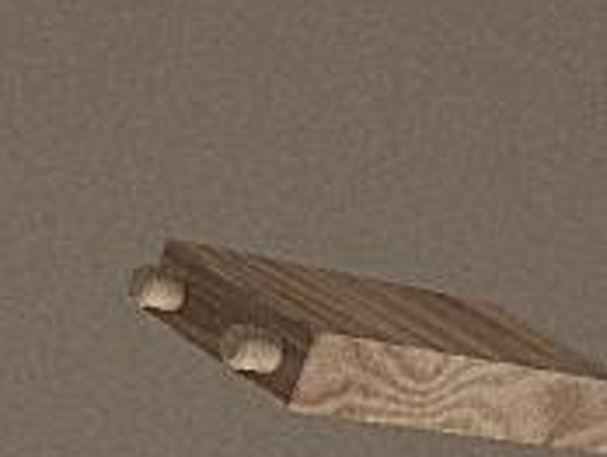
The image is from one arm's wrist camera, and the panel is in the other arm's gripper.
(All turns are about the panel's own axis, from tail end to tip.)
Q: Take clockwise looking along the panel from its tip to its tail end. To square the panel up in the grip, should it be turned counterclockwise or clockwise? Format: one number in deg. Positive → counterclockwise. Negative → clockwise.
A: 19.6
